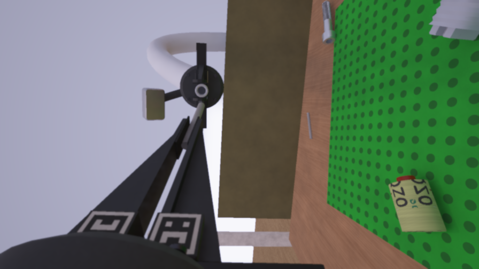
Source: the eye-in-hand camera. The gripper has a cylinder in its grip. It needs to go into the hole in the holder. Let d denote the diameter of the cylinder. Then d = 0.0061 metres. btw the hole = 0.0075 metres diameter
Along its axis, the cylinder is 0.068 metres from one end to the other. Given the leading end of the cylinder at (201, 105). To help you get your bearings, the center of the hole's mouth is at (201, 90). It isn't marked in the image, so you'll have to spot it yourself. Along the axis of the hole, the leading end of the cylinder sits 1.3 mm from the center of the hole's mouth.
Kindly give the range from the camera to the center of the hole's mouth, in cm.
20.1 cm
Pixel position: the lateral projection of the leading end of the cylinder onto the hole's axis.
(201, 90)
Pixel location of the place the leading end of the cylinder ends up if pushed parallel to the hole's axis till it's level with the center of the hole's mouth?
(201, 105)
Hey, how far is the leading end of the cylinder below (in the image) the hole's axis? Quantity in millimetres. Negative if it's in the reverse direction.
13.3
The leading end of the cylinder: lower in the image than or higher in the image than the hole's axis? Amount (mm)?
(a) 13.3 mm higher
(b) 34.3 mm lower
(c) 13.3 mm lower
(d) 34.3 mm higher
c
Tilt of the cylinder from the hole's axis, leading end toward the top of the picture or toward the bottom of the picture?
Up
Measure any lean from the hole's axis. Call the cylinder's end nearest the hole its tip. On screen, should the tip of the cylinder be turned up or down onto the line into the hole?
down
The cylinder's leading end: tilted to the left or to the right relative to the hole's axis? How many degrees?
Right, 7.8 degrees
